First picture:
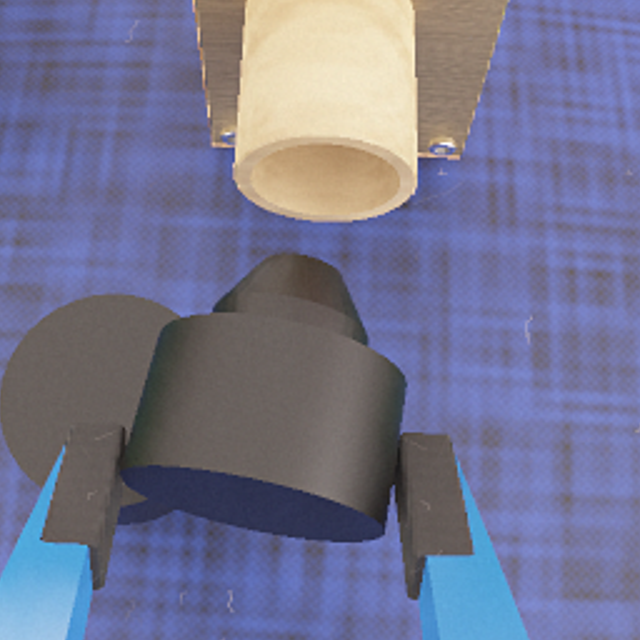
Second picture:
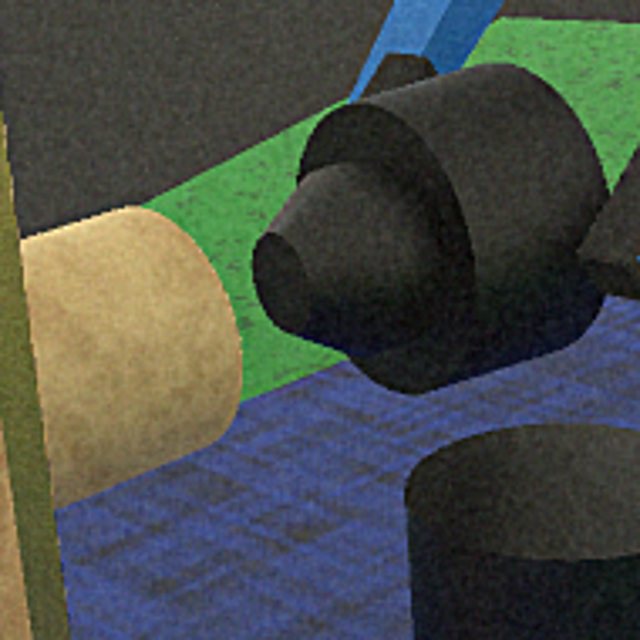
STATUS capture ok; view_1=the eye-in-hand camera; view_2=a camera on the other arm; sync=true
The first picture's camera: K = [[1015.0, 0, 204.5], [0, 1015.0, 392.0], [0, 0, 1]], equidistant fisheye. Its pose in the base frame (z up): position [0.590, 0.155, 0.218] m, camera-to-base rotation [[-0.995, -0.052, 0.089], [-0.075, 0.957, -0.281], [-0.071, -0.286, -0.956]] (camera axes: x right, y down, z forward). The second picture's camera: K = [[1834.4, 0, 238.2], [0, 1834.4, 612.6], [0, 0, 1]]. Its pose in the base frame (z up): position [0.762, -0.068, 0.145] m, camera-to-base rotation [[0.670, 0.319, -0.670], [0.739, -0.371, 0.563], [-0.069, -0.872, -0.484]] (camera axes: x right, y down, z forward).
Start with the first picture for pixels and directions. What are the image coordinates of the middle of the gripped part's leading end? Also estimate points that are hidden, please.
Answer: (302, 272)

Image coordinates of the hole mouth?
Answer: (325, 182)

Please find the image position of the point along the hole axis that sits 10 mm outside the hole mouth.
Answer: (323, 233)

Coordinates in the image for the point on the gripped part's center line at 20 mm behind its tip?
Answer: (277, 386)

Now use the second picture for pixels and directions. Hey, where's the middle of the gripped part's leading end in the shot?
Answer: (280, 283)

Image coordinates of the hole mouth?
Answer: (160, 329)

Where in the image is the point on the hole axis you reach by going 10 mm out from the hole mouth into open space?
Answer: (219, 308)

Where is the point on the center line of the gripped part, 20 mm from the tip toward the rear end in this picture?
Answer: (400, 246)

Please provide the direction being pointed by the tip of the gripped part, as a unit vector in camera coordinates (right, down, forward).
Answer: [-0.83, 0.34, -0.45]

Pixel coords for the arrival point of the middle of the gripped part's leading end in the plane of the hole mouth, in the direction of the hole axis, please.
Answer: (176, 322)

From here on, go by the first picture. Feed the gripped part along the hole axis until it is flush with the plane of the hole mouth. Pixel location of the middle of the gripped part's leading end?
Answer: (306, 176)

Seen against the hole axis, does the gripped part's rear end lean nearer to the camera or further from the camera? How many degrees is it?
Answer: 1 deg nearer

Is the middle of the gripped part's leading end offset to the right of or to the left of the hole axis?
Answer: Left

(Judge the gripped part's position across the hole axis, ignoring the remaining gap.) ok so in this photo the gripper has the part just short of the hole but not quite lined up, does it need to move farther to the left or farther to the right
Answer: farther to the right

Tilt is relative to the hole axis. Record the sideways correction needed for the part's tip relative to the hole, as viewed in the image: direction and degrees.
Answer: Left, 8°

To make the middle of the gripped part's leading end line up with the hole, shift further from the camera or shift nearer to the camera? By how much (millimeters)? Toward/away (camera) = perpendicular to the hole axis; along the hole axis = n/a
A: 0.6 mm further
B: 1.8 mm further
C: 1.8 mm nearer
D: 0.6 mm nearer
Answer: B

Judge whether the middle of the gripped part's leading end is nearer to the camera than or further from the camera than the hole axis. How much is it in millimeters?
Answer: 1.8 mm nearer

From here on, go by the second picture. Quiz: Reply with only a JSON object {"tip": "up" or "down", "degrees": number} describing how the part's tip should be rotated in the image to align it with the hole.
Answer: {"tip": "down", "degrees": 3}
